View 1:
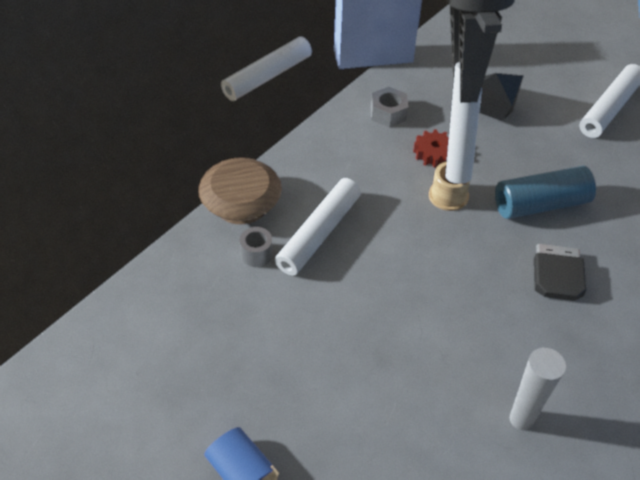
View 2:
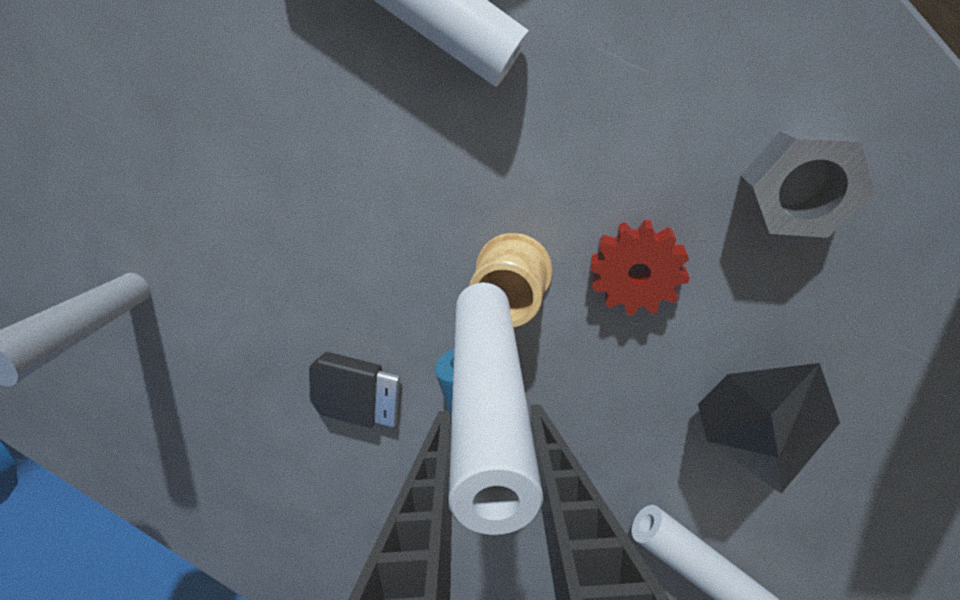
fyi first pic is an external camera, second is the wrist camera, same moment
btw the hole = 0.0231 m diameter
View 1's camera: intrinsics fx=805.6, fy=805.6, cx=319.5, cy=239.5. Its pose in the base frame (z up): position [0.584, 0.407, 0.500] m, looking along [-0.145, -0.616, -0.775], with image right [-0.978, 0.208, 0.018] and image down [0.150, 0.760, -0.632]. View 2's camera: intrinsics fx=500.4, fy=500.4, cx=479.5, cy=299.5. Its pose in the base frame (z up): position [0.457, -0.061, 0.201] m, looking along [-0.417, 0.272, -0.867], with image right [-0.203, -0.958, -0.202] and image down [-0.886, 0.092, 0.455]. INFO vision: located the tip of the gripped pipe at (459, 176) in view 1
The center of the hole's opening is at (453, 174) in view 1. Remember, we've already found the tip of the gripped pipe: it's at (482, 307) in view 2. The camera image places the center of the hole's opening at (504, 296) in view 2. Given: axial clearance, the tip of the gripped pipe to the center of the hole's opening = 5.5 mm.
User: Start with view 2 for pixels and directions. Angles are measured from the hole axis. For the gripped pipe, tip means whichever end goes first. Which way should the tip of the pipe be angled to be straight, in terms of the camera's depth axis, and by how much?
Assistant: Toward the camera, 6°
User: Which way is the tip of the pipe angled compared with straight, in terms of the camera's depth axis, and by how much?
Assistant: Away from the camera, 6°
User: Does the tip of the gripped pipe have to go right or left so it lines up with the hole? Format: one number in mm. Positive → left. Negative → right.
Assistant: -6.4
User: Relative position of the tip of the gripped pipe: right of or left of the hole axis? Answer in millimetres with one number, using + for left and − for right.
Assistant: 6.4
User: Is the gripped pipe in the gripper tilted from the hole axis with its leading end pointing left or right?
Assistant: left
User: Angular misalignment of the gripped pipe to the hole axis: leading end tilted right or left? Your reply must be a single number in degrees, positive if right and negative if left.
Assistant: -12
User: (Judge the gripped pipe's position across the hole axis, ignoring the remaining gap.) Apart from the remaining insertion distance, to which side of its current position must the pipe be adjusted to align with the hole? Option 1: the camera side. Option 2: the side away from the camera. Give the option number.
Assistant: 1
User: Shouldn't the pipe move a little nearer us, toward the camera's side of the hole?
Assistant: Yes
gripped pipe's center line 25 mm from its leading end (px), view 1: (461, 149)
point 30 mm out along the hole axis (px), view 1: (458, 147)
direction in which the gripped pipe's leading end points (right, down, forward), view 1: [0.02, 0.79, 0.61]
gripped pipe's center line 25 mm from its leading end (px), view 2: (484, 339)
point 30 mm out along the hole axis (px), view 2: (490, 335)
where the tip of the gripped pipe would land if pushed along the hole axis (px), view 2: (485, 300)
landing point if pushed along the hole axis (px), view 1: (458, 181)
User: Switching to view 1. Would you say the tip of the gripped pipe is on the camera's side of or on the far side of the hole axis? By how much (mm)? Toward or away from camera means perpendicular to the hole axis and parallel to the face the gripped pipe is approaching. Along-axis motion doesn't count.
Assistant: 6.7 mm to the camera's side
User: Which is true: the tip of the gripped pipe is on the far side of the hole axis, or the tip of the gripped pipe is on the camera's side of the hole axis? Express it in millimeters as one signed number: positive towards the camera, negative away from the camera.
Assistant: 6.7
